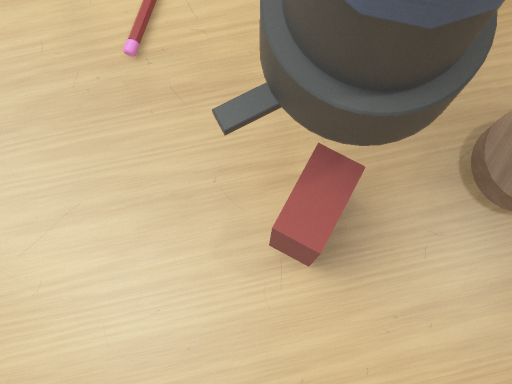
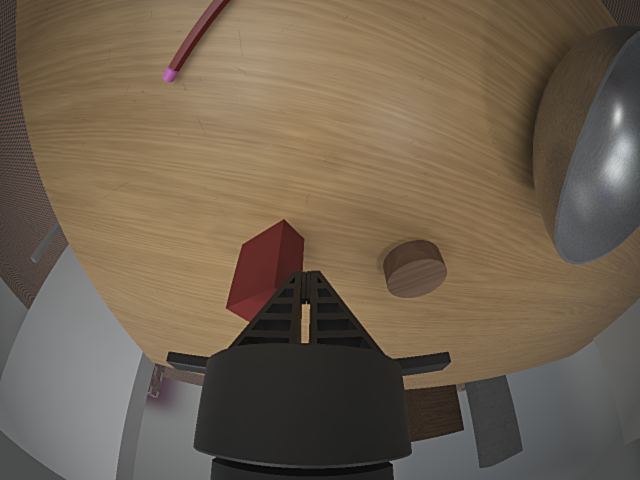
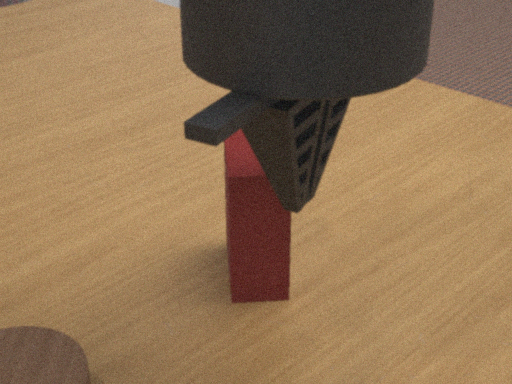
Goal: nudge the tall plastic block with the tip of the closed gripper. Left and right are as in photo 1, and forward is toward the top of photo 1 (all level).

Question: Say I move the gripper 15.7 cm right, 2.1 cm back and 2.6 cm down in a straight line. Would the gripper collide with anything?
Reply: No.
